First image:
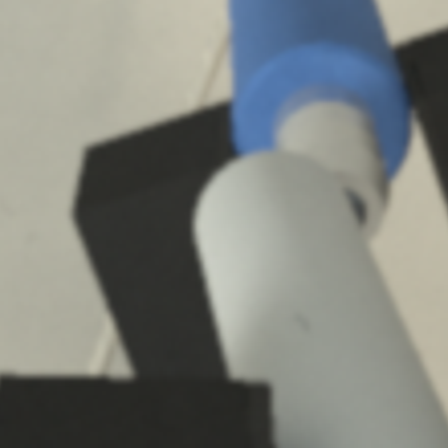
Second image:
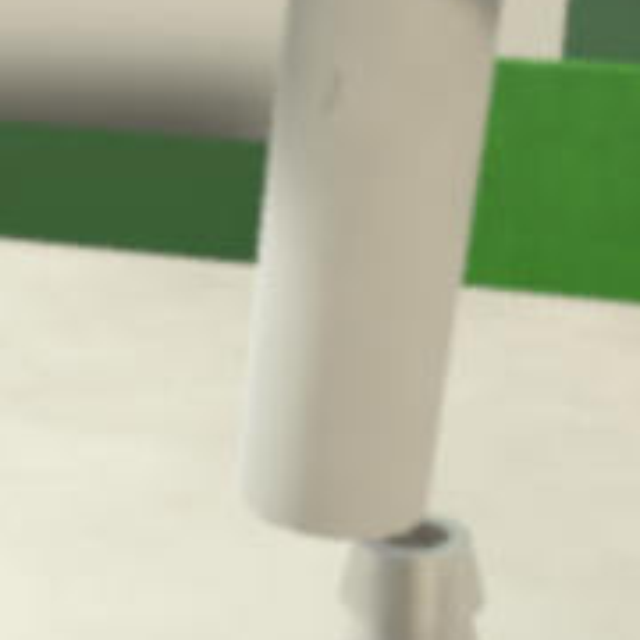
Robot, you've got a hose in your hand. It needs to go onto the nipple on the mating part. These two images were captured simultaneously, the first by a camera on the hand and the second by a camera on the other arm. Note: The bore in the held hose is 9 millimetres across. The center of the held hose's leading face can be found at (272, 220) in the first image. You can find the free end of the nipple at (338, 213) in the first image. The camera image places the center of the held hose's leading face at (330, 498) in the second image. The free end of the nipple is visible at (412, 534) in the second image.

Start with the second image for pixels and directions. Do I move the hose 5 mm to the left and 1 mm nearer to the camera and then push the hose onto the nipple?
No. That move goes the wrong way. Tilt the hose's rear end 6° to the left and 2° further from the camera, pivoting on its leading end. Move the hose 5 mm to the right and 1 mm nearer to the camera. Then push it straight on.
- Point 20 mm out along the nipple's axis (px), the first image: (362, 348)
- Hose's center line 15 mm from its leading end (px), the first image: (307, 320)
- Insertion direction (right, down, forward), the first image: [0.01, -0.24, 0.97]
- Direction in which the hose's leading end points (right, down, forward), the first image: [-0.11, -0.24, 0.96]
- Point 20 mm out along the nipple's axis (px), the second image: (420, 196)
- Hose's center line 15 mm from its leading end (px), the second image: (361, 255)
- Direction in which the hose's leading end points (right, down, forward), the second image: [-0.10, 0.95, 0.30]
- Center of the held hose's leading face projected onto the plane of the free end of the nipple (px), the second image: (330, 522)
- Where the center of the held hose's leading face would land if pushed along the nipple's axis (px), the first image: (271, 211)
